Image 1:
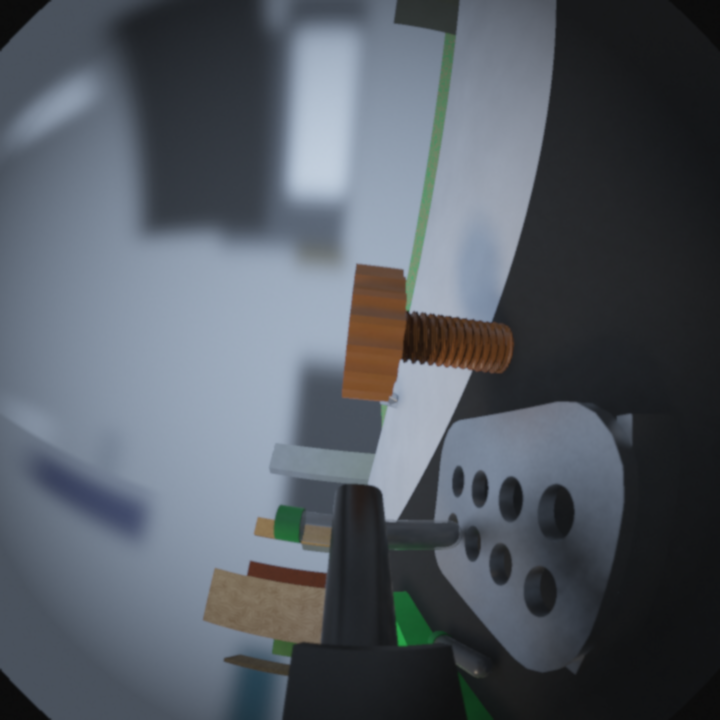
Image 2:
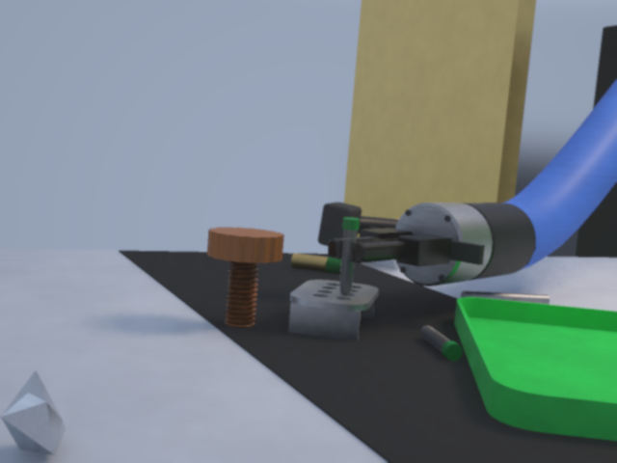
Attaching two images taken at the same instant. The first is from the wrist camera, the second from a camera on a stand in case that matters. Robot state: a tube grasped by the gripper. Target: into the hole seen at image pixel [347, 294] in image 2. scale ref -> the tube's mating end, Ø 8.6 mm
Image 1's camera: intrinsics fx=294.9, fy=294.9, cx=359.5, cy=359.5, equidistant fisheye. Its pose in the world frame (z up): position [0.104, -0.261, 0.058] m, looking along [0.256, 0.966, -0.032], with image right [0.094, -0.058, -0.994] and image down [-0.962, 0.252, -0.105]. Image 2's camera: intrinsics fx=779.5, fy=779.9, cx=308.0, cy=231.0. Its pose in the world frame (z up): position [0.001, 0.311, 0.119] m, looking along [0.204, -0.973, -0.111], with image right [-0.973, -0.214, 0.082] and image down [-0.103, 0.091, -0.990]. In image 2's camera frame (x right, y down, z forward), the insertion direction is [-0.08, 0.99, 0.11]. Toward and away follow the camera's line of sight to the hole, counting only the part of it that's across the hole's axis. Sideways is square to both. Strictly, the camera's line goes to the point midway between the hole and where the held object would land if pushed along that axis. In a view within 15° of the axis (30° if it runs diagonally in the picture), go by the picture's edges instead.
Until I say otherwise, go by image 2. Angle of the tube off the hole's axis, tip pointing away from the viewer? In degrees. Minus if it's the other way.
3.0
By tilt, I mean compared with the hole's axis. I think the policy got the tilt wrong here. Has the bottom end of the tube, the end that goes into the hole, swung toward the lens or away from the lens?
away
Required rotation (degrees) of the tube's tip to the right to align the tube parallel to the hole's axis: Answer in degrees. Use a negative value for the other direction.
-0.4
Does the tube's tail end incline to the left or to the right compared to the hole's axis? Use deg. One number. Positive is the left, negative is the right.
0.4
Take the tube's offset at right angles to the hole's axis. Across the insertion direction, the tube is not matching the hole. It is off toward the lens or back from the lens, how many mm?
Toward the lens, 7.4 mm.
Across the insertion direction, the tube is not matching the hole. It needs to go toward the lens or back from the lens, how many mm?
Back from the lens, 7.4 mm.
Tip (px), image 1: (461, 534)
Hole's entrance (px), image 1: (472, 543)
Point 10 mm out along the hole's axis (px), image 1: (436, 546)
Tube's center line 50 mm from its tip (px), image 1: (281, 522)
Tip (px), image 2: (345, 295)
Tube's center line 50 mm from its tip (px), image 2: (351, 220)
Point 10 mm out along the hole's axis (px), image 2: (348, 279)
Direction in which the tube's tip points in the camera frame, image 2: [-0.07, 0.98, 0.16]
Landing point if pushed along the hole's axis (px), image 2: (345, 296)
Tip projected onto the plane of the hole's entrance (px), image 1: (461, 534)
